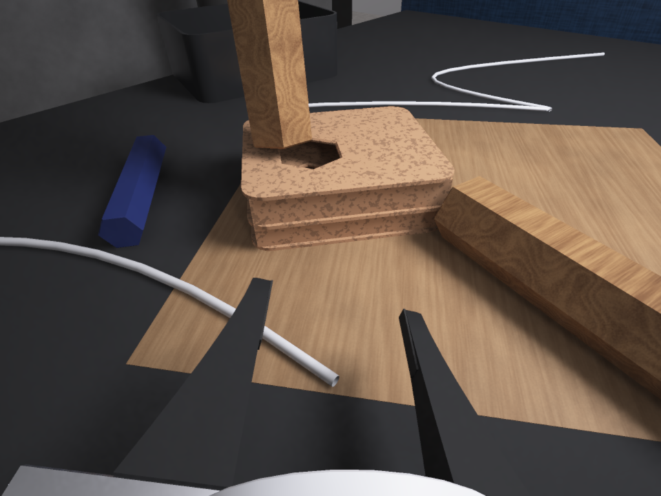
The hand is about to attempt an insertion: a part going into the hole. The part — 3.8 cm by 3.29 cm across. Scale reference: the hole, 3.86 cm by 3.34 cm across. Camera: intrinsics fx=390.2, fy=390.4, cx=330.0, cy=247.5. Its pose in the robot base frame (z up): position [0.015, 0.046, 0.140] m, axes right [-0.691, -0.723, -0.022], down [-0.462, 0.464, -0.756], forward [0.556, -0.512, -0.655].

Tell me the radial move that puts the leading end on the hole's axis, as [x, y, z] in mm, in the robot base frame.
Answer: [-15.5, -6.7, 0.0]
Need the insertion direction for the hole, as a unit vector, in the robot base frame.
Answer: [0.00, 0.00, -1.00]
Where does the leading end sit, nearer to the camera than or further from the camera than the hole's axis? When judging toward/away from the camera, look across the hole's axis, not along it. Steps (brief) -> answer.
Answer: Leading end at (282, 140), hole at (309, 151)
Gap along the axis ≈ 4.3 mm
Pushed straight in, it lands at (283, 147)
Its miss has a component of 6.4 px further from the camera
Scale that way ≈ 0.79 px/mm
Offset = 6.4 / 0.79 = 8.1 mm
Answer: further
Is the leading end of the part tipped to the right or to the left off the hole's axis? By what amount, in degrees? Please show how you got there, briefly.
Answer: Leading end at (282, 140)
50 mm back along its center line: (269, 43)
If it were straight, that would be at (272, 46)
The difference has a component of 3.9 px to the left
At about 1.98 px/mm, that's 3.9 / 1.98 = 2.0 mm
Its tail end leans asin(2.0 / 50) = 2° that way, so its leading end points to the right
Answer: right, 2°
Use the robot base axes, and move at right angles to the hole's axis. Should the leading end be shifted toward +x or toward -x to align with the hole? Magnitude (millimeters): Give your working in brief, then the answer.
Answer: Move to the right ≈ 14.8 mm, along [-0.61, -0.79, 0.00]
Move further from the camera ≈ -8.1 mm, along [0.79, -0.61, 0.00]
x: 14.8 × -0.61 + -8.1 × 0.79 = -15.4 mm
Answer: -x, 15.4 mm
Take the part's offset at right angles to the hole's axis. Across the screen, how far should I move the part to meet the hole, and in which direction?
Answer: 14.8 mm to the right
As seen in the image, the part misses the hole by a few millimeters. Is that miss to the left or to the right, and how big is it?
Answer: To the left, 14.8 mm
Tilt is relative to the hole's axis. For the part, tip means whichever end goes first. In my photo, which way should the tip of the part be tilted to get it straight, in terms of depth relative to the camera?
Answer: Away from the camera
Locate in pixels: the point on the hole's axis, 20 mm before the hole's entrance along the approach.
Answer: (307, 118)
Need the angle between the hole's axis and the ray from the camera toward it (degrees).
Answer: 63°
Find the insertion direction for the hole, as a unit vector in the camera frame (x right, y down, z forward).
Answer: [0.02, 0.76, 0.65]
